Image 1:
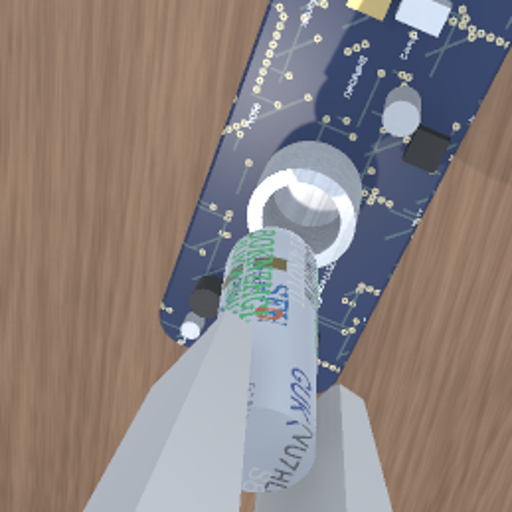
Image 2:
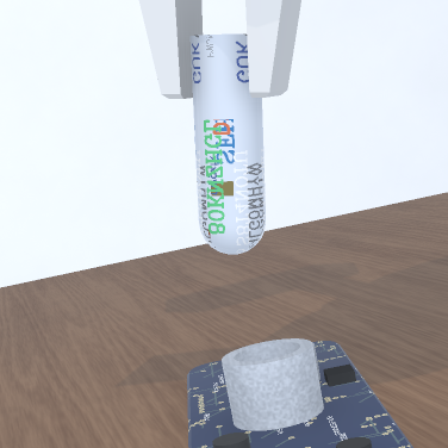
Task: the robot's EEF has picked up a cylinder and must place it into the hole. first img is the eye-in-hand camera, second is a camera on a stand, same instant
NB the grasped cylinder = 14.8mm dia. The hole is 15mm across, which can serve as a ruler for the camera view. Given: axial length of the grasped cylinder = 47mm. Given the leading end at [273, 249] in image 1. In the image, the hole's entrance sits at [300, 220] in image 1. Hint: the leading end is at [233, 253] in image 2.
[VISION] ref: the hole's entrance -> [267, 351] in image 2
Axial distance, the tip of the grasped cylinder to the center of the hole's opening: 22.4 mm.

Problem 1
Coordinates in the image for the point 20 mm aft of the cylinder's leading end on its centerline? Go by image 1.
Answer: [267, 322]
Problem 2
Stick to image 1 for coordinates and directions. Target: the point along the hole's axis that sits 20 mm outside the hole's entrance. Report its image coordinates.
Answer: [284, 270]
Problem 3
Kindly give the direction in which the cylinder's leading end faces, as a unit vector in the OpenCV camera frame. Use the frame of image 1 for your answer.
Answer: [0.06, -0.61, 0.79]
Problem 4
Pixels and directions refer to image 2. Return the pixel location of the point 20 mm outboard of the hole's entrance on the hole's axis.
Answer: [250, 263]
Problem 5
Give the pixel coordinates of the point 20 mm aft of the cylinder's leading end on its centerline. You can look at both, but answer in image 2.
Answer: [230, 162]
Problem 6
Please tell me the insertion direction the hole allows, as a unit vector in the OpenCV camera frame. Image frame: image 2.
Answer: [0.17, 0.97, 0.18]
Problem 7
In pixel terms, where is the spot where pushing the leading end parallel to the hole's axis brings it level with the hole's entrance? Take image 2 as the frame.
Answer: [252, 350]
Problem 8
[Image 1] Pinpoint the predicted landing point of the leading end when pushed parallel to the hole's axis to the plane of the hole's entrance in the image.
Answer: [293, 196]
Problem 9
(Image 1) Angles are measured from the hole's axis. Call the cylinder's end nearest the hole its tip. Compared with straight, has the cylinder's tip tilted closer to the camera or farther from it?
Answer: Closer to the camera.
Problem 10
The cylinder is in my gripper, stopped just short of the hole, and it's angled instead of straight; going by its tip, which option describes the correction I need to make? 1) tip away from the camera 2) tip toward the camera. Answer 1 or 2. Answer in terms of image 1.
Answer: 1
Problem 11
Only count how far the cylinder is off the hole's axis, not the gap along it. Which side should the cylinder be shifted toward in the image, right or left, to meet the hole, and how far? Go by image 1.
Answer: Right, 2.8 mm
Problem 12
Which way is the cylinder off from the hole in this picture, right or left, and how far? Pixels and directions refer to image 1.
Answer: Left, 2.8 mm
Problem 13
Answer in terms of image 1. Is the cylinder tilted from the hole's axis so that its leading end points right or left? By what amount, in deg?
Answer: 8° left
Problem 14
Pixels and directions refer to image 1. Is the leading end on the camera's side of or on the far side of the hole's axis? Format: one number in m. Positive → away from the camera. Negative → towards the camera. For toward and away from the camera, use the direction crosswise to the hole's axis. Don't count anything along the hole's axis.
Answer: -0.0042
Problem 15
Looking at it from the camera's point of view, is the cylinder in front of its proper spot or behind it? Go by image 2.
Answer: behind
